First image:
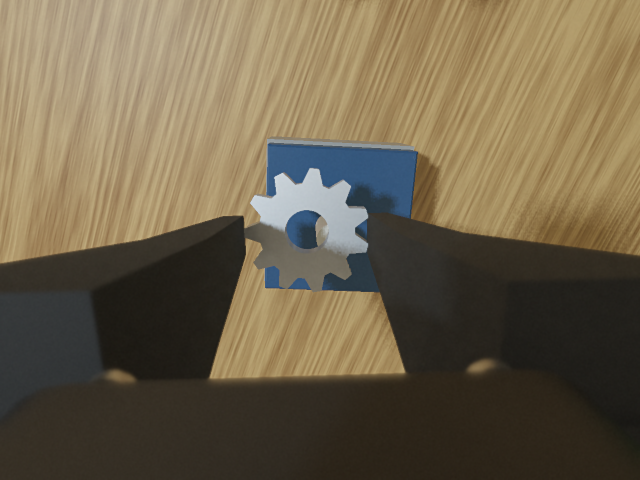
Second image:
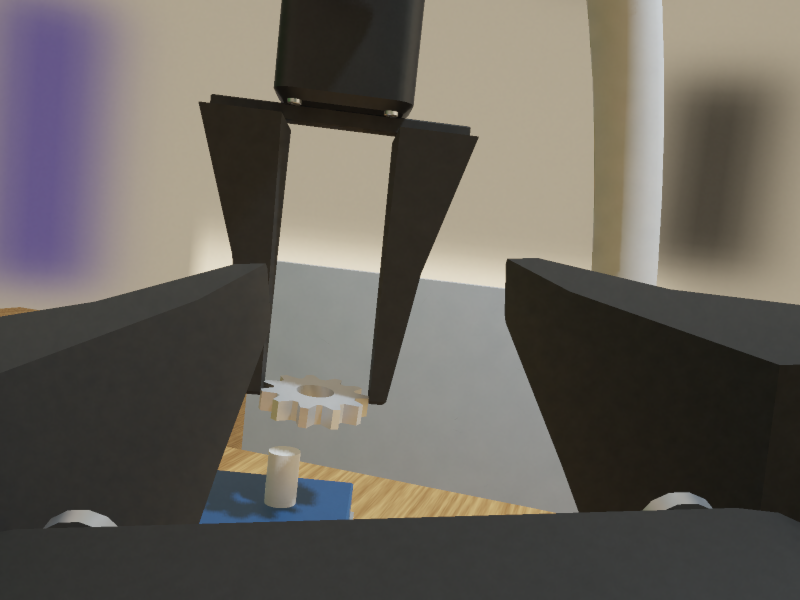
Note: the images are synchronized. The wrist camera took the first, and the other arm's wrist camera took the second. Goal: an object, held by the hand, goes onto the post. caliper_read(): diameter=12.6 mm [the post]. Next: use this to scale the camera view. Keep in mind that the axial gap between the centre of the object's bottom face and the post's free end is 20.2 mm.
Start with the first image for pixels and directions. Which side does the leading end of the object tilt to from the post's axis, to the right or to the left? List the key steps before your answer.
Leading end at (307,228)
10 mm back along its center line: (306,233)
If it were straight, that would be at (307,236)
The difference has a component of 1.0 px to the left
At about 3.11 px/mm, that's 1.0 / 3.11 = 0.3 mm
Its tail end leans asin(0.3 / 10) = 2° that way, so its leading end points to the right
Answer: right
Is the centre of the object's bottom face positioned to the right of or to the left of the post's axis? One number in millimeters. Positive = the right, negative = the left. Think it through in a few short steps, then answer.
Leading end at (307,228), post at (332,239)
Gap along the axis ≈ 20.2 mm
Pushed straight on, it lands at (307,216)
Its miss has a component of 25.1 px to the left
Scale that way ≈ 2.55 px/mm
Offset = 25.1 / 2.55 = 9.8 mm
Answer: -9.8
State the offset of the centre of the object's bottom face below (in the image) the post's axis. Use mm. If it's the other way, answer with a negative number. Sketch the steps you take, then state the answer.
Leading end at (307,228), post at (332,239)
Gap along the axis ≈ 20.2 mm
Pushed straight on, it lands at (307,216)
Its miss has a component of 23.8 px toward the top of the picture
Scale that way ≈ 2.48 px/mm
Offset = 23.8 / 2.48 = 9.6 mm
Answer: -9.6
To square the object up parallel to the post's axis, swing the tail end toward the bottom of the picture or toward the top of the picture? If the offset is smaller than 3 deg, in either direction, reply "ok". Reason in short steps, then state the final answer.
Leading end at (307,228)
10 mm back along its center line: (306,233)
If it were straight, that would be at (307,236)
The difference has a component of 2.6 px toward the top of the picture
At about 3.01 px/mm, that's 2.6 / 3.01 = 0.9 mm
Its tail end leans asin(0.9 / 10) = 5° that way, so its leading end points toward the bottom of the picture
Answer: down
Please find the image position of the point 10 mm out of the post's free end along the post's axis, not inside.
(334,246)
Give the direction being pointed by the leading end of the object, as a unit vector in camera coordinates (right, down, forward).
[0.00, -0.18, 0.98]
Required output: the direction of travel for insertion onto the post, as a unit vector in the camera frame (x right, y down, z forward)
[-0.03, -0.27, 0.96]
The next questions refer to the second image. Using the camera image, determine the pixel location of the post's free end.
(284,450)
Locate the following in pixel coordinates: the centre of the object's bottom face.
(312,409)
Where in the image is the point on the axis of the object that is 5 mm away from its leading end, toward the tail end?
(314,397)
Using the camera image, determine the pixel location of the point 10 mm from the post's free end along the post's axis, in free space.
(287,426)
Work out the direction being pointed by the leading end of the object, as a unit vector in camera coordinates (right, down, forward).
[-0.15, 0.97, 0.17]
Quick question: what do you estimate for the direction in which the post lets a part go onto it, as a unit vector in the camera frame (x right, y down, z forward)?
[-0.11, 0.99, 0.08]
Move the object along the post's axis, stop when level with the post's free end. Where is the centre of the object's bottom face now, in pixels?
(307,460)
